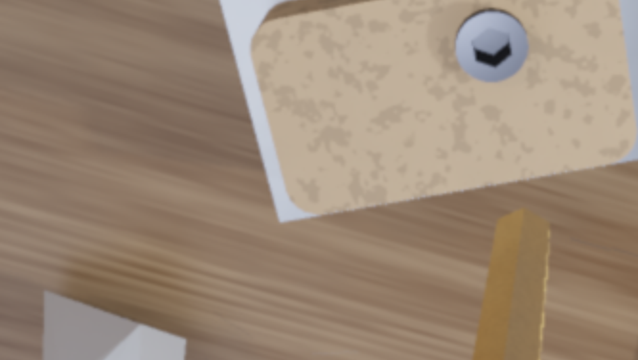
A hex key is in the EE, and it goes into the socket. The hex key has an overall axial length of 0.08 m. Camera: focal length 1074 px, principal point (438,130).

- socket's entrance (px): (492,47)
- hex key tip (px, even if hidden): (523,232)
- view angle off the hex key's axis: 28°
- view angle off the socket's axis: 16°
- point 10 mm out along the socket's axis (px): (494,63)
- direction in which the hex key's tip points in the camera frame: [0.13, -0.38, 0.91]
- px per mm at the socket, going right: 5.3
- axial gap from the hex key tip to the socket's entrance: 0.0746 m
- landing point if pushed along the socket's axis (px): (494,58)
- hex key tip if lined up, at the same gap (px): (520,216)
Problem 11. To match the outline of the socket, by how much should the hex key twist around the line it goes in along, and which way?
Anticlockwise, 11°.
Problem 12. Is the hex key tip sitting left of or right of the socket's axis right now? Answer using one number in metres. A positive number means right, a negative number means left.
+0.0001
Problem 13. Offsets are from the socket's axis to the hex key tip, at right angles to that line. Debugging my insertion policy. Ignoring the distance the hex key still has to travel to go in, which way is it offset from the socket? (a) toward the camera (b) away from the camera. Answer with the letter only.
b
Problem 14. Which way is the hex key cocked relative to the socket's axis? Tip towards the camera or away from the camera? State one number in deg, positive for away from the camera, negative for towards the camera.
-1
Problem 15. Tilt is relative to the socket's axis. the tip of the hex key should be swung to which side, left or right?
left
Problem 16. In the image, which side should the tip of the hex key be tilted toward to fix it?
Left
